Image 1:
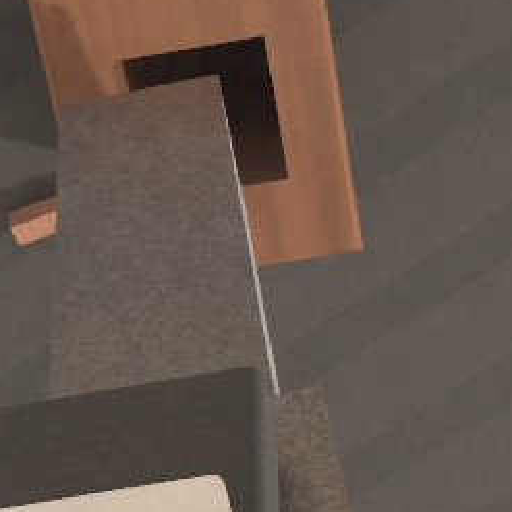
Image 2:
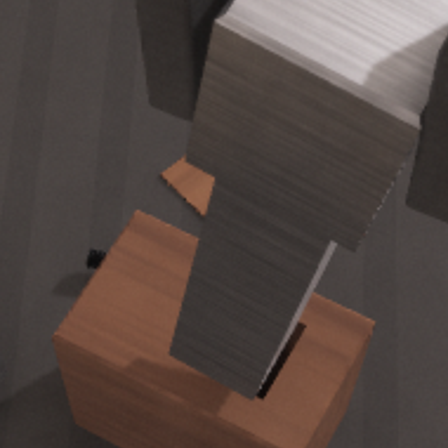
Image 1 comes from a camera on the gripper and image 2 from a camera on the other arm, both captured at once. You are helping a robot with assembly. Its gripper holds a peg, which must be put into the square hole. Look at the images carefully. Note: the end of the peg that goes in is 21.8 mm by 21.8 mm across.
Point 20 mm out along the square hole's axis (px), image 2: [247, 300]
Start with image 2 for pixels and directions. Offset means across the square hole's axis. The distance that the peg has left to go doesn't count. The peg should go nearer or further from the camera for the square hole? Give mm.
Further, 5.9 mm.
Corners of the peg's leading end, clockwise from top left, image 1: [59, 106], [217, 74], [245, 209], [96, 239]
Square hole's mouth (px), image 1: [201, 121]
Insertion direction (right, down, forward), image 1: [-0.03, -0.39, 0.92]
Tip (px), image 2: [232, 340]
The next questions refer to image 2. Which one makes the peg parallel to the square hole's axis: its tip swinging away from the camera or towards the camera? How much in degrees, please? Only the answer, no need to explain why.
1° towards
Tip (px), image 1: [155, 159]
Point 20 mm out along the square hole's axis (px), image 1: [200, 174]
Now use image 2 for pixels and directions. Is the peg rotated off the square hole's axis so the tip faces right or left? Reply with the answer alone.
Left
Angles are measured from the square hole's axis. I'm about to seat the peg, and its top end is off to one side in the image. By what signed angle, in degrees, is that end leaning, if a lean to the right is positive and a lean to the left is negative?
8°
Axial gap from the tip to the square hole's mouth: 11.8 mm
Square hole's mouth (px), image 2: [243, 342]
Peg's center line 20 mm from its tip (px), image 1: [161, 235]
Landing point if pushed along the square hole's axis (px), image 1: [157, 128]
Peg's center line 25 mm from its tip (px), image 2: [253, 287]
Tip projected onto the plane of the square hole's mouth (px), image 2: [230, 363]
